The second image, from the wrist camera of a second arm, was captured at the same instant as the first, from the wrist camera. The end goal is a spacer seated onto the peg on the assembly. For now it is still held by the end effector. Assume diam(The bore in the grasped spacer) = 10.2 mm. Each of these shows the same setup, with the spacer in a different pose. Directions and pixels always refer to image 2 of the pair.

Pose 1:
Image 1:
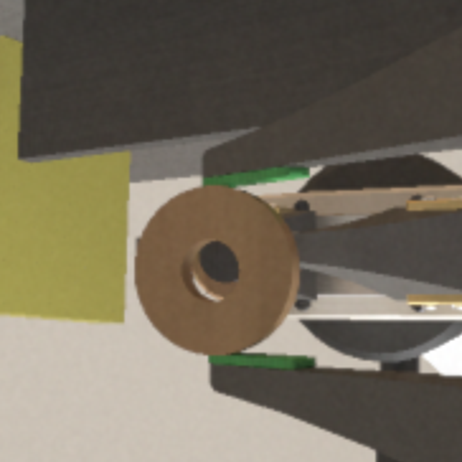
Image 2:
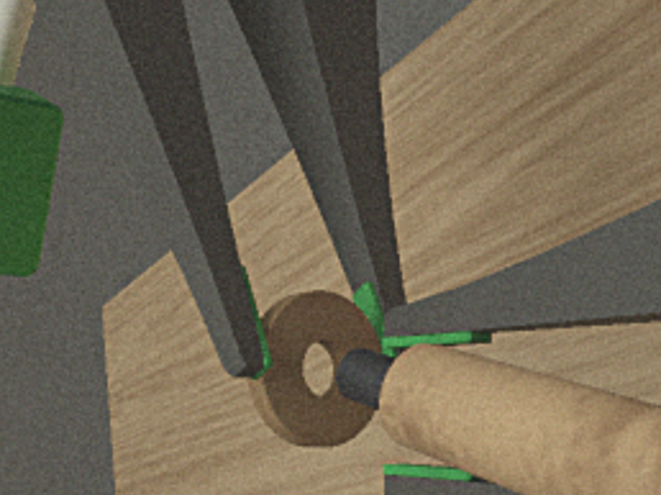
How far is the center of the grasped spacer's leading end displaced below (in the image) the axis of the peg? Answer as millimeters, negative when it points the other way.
1

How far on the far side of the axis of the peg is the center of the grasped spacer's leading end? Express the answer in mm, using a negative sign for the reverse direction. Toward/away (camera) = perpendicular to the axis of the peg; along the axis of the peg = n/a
-2

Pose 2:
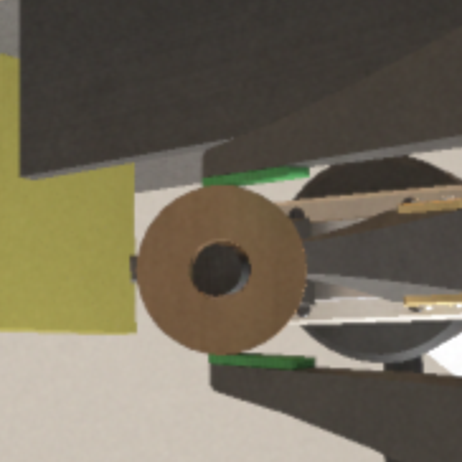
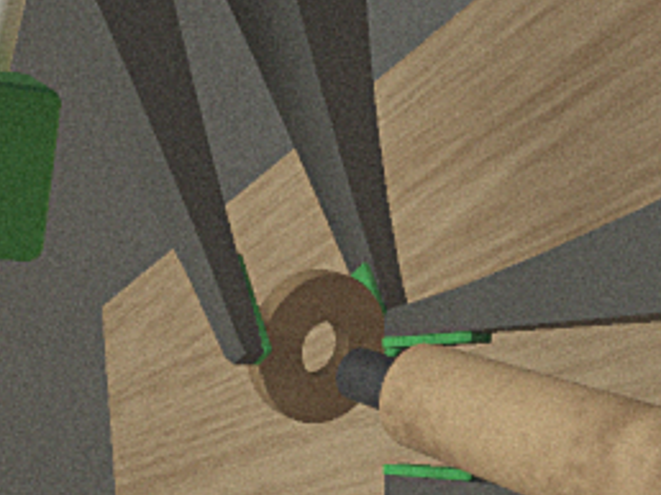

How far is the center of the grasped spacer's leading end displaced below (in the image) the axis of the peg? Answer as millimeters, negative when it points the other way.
-2

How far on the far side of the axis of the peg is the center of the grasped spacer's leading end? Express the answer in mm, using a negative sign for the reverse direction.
-1

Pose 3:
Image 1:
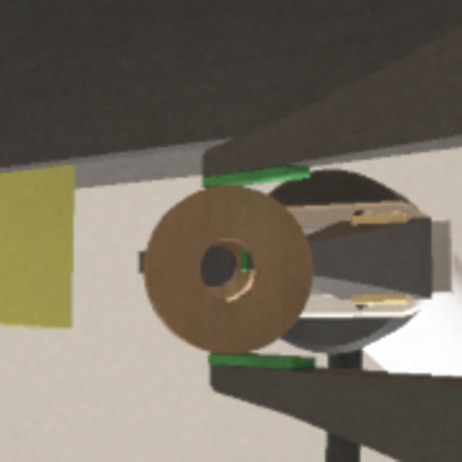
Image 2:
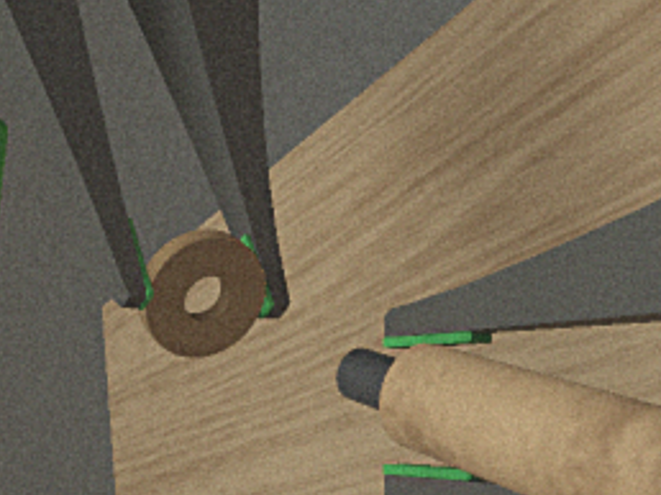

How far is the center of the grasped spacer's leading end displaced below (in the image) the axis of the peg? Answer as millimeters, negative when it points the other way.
-5

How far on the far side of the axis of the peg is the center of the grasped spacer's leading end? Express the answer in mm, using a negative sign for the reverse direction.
-2

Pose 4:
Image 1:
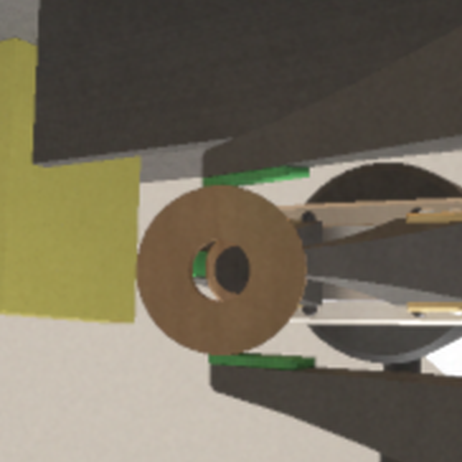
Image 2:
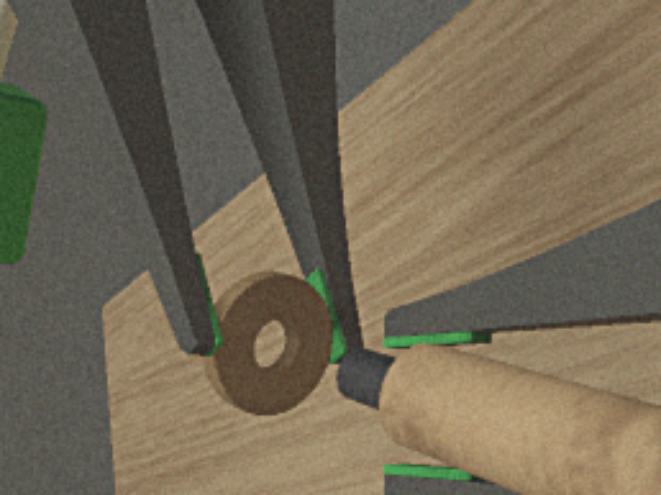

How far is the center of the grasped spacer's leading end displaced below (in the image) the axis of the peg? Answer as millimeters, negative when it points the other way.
0

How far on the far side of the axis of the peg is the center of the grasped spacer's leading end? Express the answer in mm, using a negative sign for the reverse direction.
0

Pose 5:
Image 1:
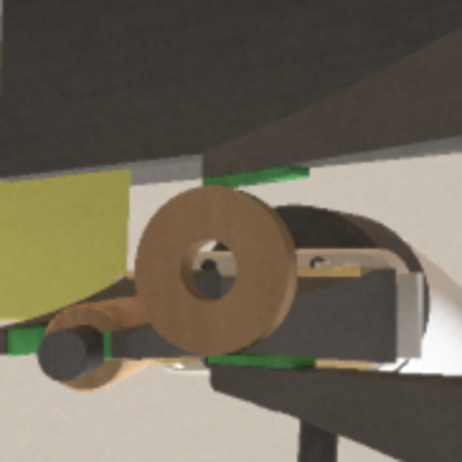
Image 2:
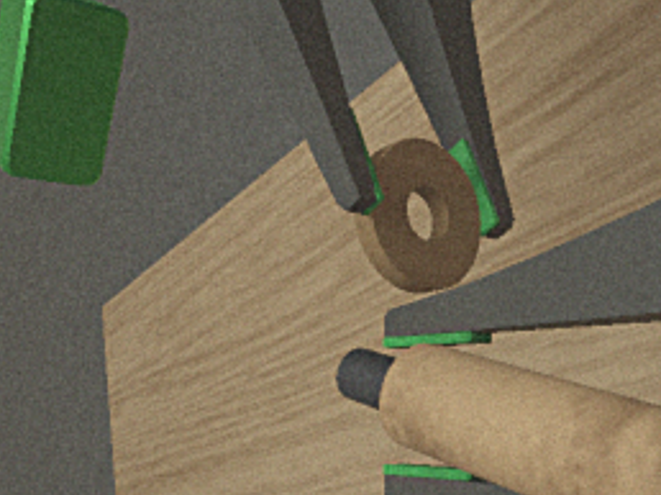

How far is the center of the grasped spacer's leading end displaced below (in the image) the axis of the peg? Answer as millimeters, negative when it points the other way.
-30

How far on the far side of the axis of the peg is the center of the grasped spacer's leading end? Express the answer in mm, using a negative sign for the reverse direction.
12

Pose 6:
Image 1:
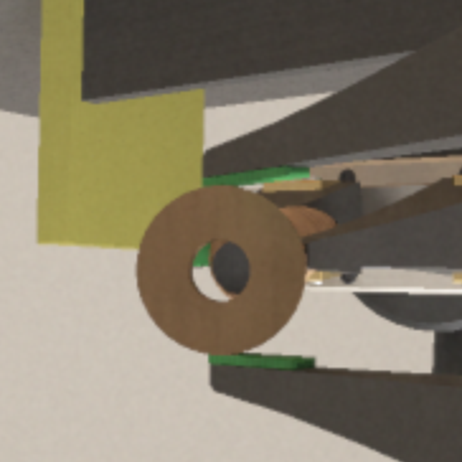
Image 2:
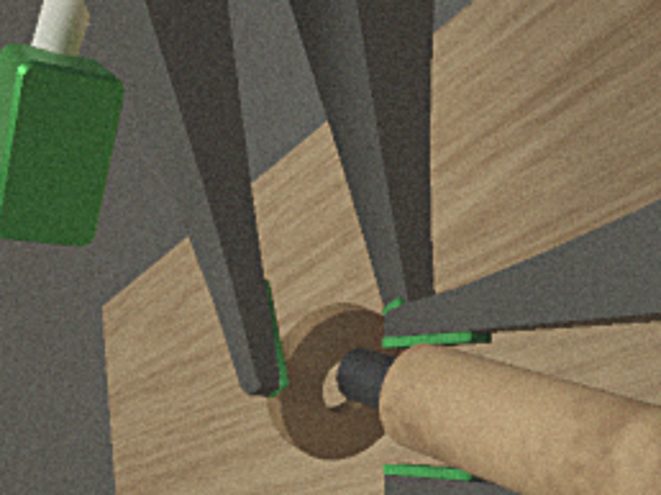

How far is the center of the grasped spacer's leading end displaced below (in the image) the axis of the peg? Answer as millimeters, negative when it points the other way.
3
